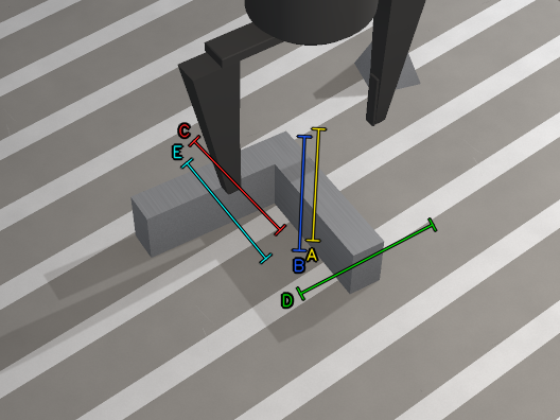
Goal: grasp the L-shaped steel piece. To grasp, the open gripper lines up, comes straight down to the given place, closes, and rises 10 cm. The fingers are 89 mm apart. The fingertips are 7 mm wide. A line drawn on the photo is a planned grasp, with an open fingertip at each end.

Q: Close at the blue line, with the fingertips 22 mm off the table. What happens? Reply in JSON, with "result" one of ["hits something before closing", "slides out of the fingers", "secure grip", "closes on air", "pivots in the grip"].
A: {"result": "pivots in the grip"}
